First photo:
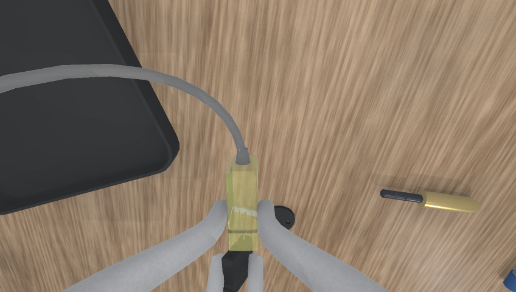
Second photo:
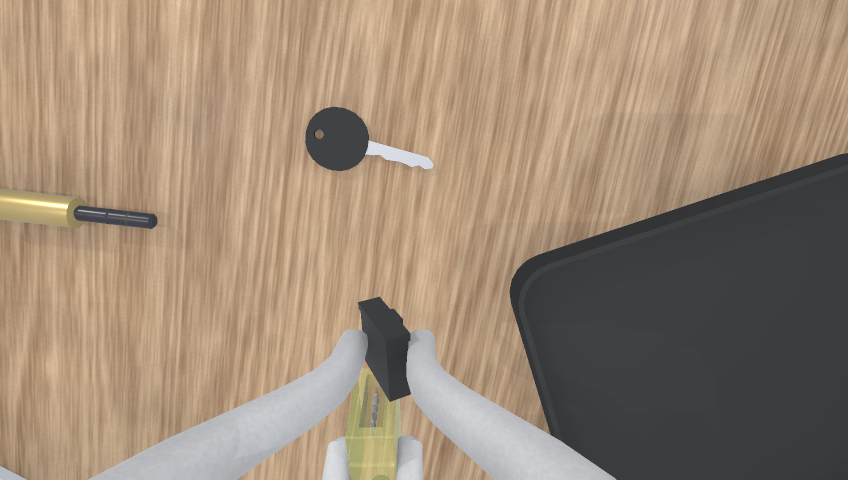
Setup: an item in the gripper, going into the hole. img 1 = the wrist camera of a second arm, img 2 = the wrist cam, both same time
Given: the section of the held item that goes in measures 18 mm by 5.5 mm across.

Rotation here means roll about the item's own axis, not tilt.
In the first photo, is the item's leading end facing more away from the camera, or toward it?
Toward
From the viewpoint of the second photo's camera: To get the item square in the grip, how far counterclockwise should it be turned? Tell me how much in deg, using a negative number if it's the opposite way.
-26
